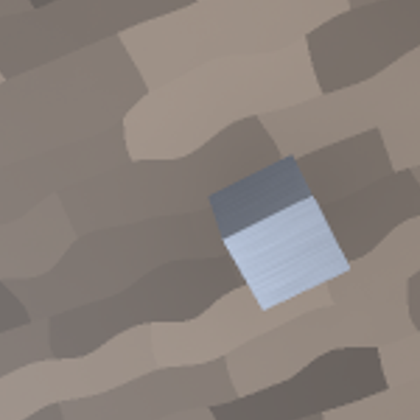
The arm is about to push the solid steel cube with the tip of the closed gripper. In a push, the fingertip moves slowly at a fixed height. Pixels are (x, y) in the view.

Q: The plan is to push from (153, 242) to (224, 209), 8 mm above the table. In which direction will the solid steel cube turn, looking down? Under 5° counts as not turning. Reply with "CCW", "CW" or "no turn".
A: CW
